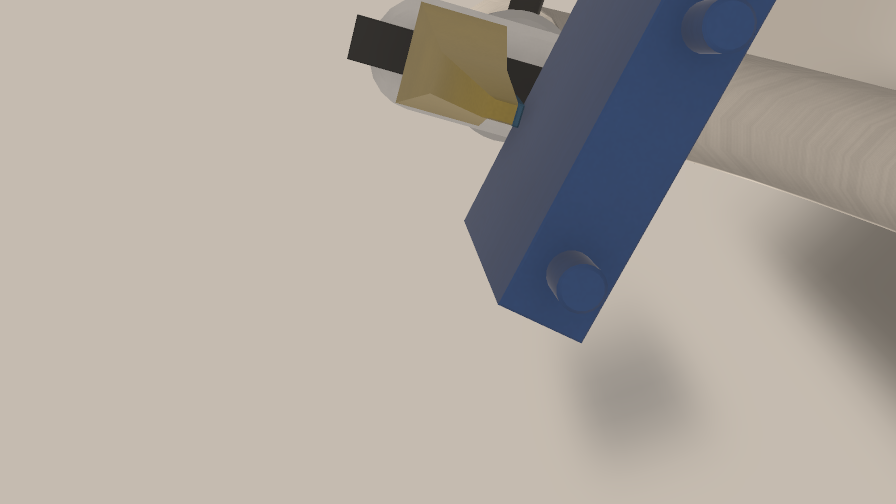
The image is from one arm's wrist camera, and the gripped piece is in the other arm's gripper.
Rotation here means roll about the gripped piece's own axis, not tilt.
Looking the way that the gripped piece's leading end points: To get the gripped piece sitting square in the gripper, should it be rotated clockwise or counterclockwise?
clockwise
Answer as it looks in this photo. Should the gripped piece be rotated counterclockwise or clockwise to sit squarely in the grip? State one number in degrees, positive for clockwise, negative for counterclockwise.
-11.2
